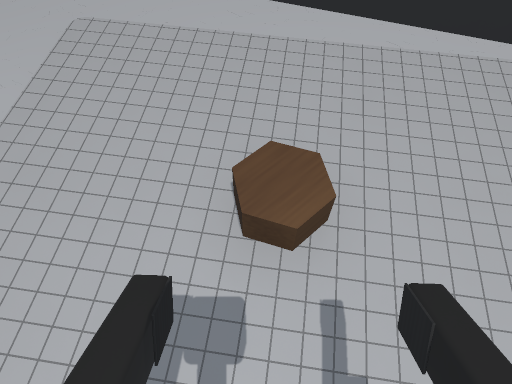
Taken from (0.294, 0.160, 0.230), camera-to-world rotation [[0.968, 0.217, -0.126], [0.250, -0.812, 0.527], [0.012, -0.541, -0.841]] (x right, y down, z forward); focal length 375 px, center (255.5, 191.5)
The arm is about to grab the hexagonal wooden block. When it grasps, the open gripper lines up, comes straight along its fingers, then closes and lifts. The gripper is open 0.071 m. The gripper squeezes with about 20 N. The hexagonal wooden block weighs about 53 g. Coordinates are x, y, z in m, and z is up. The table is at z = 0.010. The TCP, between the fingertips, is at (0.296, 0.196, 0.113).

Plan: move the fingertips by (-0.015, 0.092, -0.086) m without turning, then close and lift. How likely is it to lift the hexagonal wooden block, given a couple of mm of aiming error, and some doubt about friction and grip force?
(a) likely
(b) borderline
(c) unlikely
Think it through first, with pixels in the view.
Open fingertips: (226, 194) and (337, 198)
Their height above the table: 0.017 m
Way in: clear.
The fingers overlap it by 0.031 m from their tips.
Width at the pads: 0.061 m
Once gripped, the pads press on it about 5° from head-on.
Weight: about 53 g
Center of mass: (281, 194)
The pads can hold that.
Answer: a

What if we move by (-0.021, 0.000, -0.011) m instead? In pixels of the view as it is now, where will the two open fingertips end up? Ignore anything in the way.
(119, 292) and (326, 299)

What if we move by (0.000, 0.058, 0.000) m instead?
(227, 156) and (407, 161)

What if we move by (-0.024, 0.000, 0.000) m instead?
(103, 279) and (325, 286)
